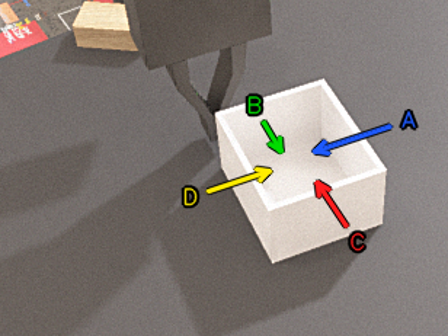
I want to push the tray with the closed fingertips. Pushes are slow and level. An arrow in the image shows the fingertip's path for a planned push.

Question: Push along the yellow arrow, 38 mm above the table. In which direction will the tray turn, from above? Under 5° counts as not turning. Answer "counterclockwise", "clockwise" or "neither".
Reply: neither

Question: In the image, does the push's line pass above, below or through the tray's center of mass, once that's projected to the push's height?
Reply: Through it

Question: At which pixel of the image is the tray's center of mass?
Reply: (298, 173)

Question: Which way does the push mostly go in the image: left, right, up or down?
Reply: right
